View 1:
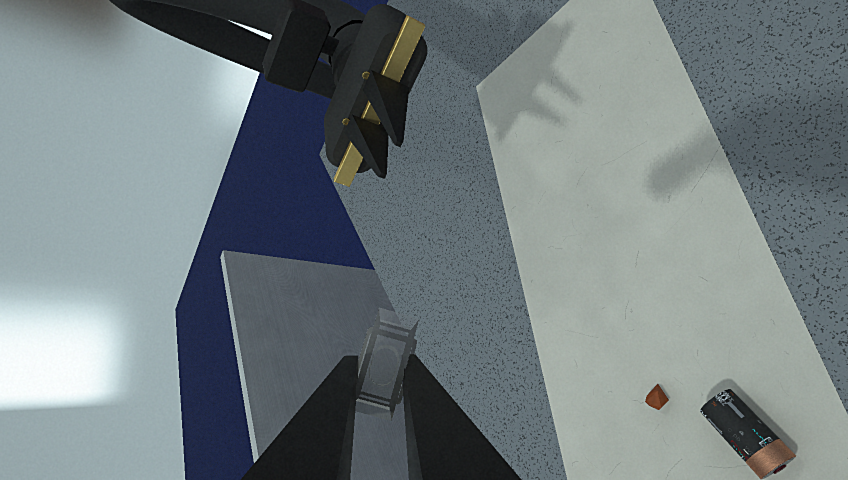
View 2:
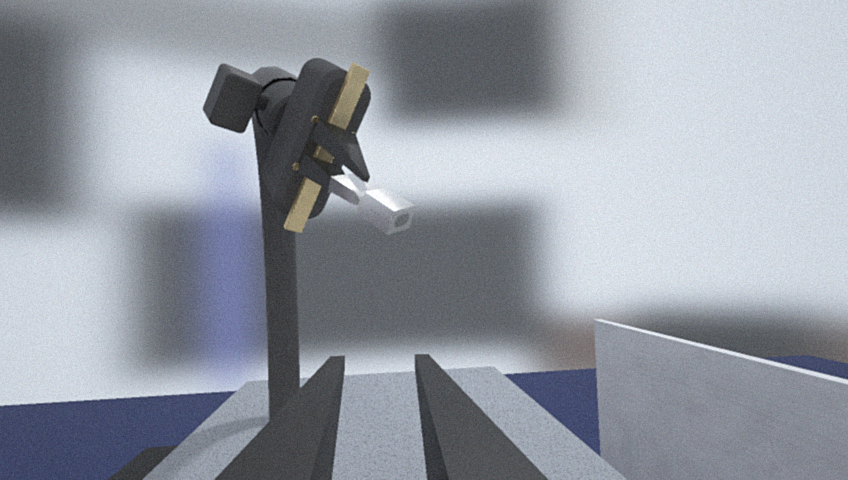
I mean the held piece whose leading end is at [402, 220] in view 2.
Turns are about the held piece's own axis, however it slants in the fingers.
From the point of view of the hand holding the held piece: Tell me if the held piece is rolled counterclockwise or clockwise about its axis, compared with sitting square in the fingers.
clockwise

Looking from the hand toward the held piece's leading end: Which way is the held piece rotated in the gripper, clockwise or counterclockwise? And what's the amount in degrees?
16 deg clockwise

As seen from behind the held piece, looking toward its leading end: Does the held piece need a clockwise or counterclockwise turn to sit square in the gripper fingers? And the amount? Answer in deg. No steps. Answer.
16 deg counterclockwise
